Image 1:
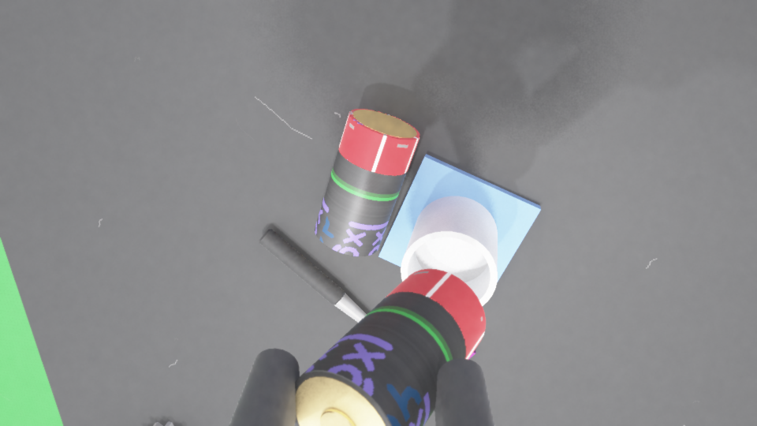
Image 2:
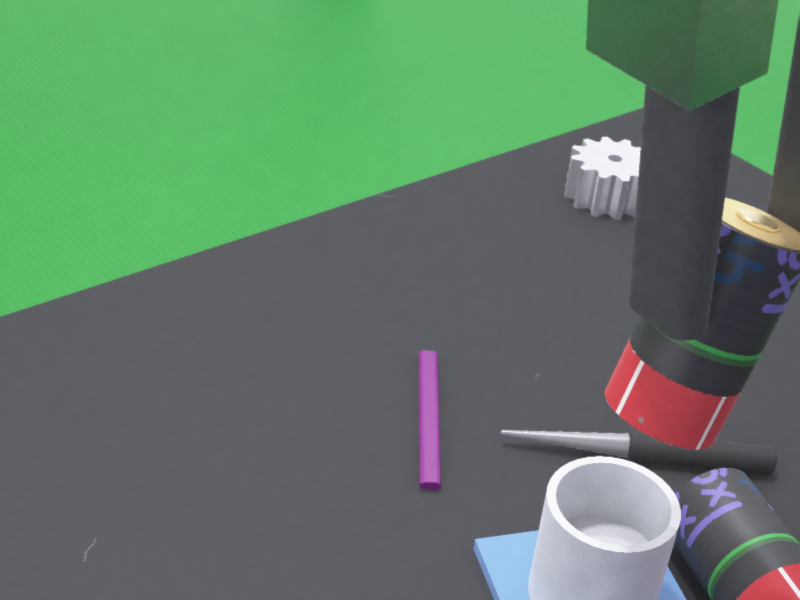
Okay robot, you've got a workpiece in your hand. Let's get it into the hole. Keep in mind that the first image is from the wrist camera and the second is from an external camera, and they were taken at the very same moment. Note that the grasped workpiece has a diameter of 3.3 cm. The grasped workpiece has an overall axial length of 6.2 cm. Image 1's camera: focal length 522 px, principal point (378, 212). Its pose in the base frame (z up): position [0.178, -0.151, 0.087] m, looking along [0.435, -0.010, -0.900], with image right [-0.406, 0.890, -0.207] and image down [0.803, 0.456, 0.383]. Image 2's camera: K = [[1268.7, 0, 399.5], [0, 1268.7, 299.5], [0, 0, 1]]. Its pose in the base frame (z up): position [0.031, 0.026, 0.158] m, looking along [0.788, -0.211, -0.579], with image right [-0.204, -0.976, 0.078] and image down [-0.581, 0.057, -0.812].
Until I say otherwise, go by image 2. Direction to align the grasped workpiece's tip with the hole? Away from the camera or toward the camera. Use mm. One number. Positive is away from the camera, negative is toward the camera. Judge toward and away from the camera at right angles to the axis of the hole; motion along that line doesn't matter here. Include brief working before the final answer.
Image 2: tip at (659, 415), hole at (613, 502)
Image 1: tip at (440, 311), hole at (448, 274)
Let g be the gap along the axis, d the offset away from image 2's camera, and s the offset to the right in image 2
s ≈ 6.7 mm
In image 2 it looks 26.5 mm out along the axis: 0.74 g + 0.68 d - 0.01 s = 26.5
In image 1 it looks -0.5 mm across the axis (right is positive): -0.75 d - 0.66 s = -0.5
Solving: g = 40.7 mm, d = -5.2 mm
Final answer: 5.2

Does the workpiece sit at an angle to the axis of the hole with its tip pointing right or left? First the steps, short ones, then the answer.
Tip at (659, 415)
50 mm back along its center line: (737, 259)
If it were straight, that would be at (697, 267)
The difference has a component of 37.7 px right
At about 3.95 px/mm, that's 37.7 / 3.95 = 9.5 mm
Its rear end leans asin(9.5 / 50) = 11° that way, so its tip points left
Final answer: Left

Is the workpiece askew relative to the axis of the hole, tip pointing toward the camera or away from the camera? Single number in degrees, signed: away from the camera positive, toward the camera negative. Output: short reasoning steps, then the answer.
If it were straight, the workpiece would be seen about 52° from end-on
It's seen about 67° from end-on
Its rear end leans 67 - 52 = 15° away from the camera, so its tip points toward the camera
Final answer: -15
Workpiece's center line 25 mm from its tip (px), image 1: (406, 350)
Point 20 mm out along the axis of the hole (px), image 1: (443, 300)
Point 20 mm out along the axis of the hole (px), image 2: (625, 453)
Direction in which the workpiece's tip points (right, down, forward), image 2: [-0.33, 0.86, 0.39]
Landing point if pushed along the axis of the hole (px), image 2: (632, 520)
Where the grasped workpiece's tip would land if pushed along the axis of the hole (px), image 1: (450, 257)
